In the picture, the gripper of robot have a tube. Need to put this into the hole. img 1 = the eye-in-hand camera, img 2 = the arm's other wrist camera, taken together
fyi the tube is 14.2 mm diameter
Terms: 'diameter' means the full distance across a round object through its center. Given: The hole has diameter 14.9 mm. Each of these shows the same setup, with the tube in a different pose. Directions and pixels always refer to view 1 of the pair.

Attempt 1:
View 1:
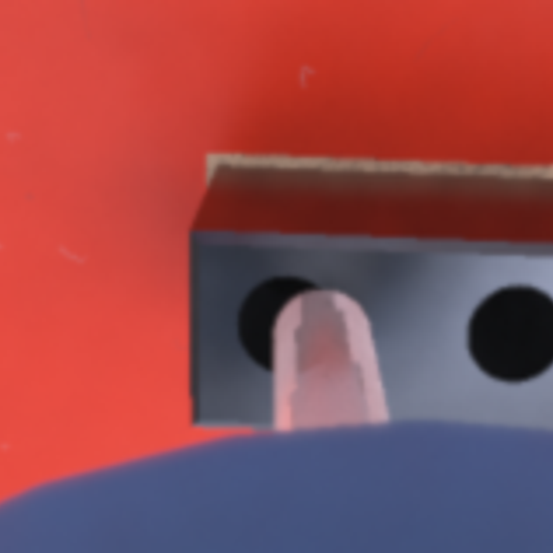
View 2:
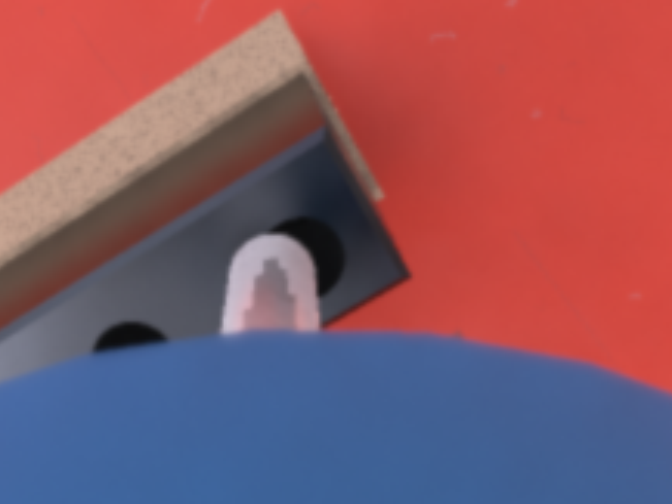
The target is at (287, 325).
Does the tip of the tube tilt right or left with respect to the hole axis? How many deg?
Left, 1°

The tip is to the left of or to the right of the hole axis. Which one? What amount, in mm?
Right, 5.2 mm

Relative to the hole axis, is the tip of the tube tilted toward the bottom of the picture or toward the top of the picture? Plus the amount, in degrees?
Up, 2°

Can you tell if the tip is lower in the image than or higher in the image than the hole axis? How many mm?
Lower, 1.1 mm

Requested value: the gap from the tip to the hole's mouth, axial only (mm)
1.4 mm

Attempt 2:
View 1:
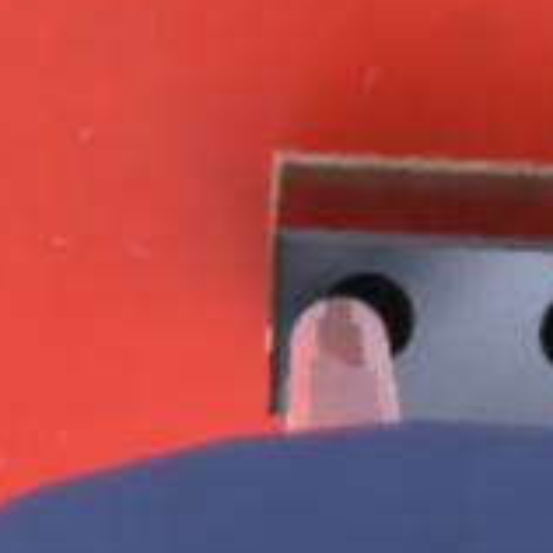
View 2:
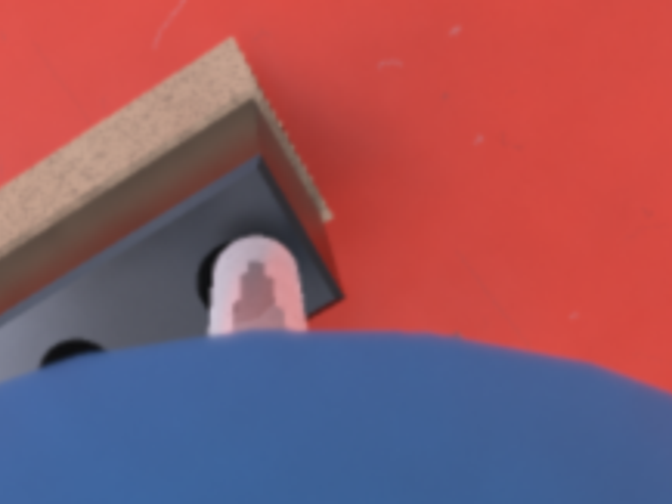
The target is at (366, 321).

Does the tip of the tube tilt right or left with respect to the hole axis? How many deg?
0°

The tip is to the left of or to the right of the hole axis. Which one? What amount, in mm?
Left, 4.3 mm

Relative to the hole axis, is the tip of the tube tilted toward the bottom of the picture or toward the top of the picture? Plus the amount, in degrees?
Up, 1°

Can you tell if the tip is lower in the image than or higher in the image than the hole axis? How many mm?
Lower, 1.2 mm

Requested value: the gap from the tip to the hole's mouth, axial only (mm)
8.4 mm

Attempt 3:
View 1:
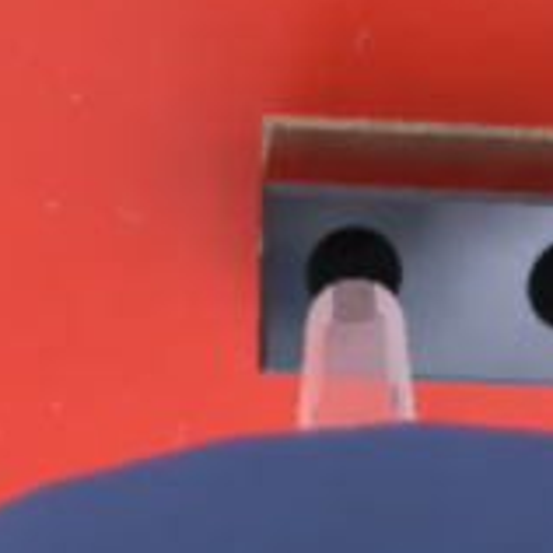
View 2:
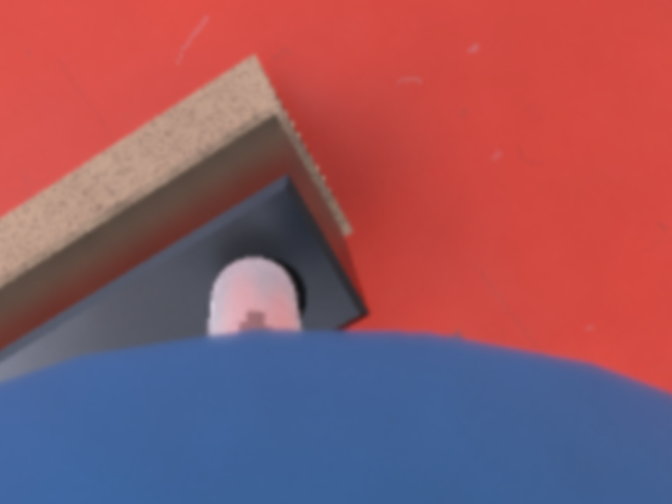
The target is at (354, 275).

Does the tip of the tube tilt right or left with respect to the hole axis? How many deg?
Right, 1°

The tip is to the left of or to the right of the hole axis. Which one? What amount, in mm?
Left, 0.1 mm

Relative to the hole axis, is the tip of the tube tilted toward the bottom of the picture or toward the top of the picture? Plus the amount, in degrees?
Up, 3°

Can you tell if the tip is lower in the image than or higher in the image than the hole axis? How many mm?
Lower, 4.6 mm

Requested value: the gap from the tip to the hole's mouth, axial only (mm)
12.1 mm

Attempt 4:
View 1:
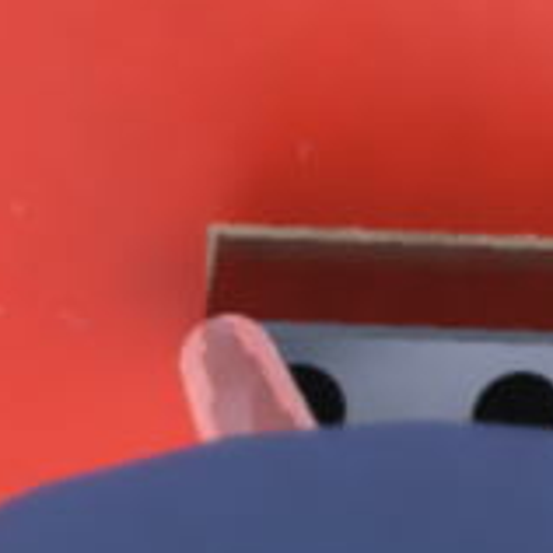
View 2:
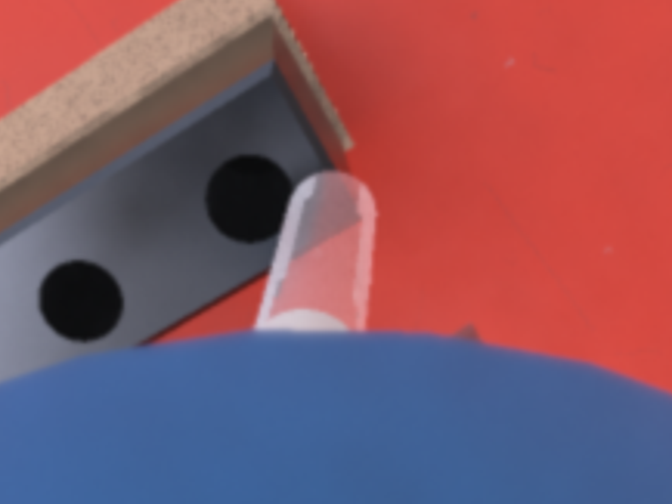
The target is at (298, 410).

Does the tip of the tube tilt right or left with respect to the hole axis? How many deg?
Left, 8°

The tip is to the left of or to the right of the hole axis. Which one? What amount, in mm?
Left, 10.7 mm

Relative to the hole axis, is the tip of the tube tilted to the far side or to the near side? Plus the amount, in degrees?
0°

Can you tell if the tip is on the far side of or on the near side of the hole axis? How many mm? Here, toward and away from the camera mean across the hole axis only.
Near side, 8.5 mm

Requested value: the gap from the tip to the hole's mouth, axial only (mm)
3.0 mm

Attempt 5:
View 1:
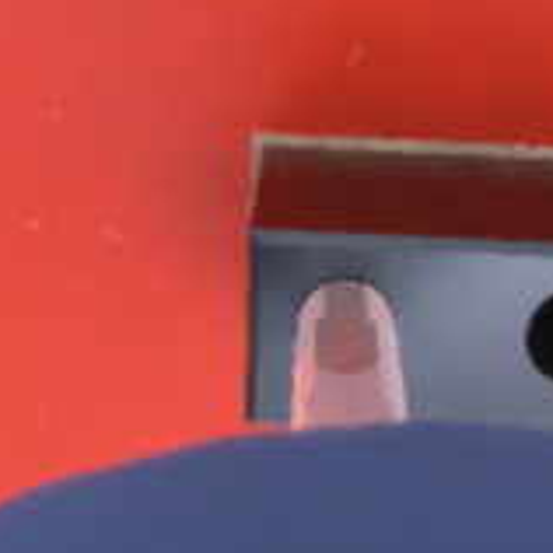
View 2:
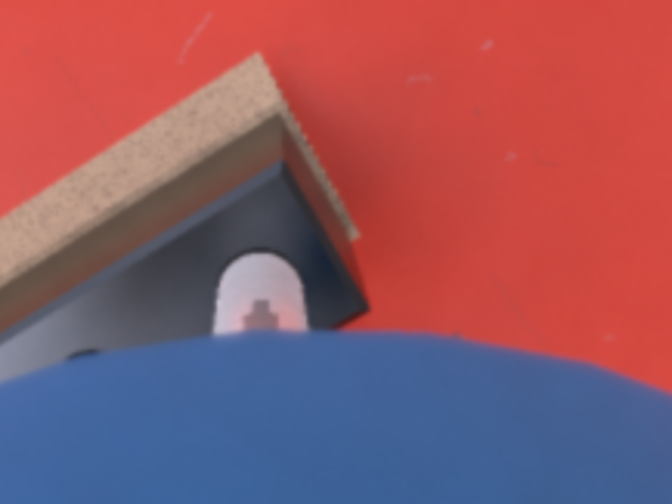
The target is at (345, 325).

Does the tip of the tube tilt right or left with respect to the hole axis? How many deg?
Right, 1°

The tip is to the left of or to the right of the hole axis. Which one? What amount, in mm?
0.0 mm

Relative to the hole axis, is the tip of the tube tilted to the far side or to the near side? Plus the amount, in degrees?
0°

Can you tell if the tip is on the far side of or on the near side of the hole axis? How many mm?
Near side, 0.2 mm

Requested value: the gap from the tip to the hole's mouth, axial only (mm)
0.2 mm
